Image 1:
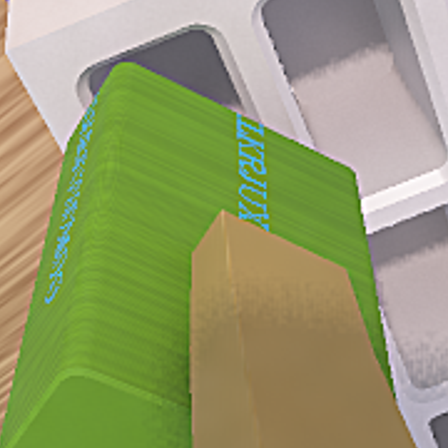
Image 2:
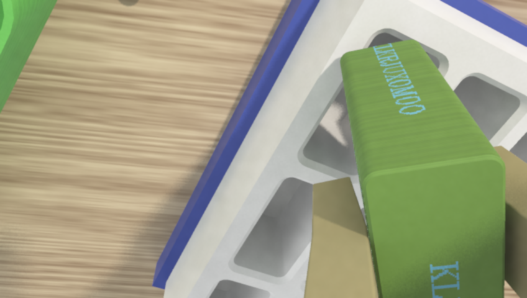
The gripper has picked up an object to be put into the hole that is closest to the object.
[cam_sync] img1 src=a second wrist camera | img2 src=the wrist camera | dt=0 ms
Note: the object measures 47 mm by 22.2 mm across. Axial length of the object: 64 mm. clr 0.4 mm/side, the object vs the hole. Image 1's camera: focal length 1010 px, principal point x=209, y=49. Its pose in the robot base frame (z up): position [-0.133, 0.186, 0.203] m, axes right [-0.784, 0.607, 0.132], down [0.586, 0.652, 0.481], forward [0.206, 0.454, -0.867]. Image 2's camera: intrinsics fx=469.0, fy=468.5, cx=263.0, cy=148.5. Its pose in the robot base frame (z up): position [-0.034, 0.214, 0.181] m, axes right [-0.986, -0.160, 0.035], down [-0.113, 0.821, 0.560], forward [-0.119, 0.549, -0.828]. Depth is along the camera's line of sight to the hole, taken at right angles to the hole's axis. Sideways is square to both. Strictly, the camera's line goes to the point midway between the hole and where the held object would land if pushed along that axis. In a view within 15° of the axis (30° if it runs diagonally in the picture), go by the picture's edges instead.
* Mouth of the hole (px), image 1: x=196, y=160
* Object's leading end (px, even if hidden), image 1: x=212, y=161
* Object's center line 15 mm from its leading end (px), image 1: x=211, y=218
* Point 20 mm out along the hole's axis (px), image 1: x=211, y=231
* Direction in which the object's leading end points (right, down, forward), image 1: [0.01, -0.51, 0.86]
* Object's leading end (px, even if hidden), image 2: x=387, y=120
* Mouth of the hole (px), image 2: x=368, y=114
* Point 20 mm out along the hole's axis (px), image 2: x=385, y=150
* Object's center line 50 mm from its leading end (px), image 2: x=422, y=225
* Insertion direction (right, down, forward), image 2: [-0.04, -0.56, 0.83]
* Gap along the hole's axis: 5.8 mm
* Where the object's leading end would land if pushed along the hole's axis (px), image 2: x=382, y=110
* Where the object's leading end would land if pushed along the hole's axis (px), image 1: x=208, y=142

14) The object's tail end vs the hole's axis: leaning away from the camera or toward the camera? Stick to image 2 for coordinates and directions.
Toward

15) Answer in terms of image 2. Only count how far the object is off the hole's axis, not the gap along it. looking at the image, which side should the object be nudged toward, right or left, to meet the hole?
left

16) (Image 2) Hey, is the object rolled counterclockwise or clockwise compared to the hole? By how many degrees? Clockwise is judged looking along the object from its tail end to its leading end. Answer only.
Counterclockwise, 39°

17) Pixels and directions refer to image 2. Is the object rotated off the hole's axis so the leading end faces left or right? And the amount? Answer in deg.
Right, 4°

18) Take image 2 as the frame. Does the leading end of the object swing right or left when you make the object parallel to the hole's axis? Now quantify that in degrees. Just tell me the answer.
Left, 4°

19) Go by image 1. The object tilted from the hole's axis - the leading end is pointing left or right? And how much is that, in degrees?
Right, 9°
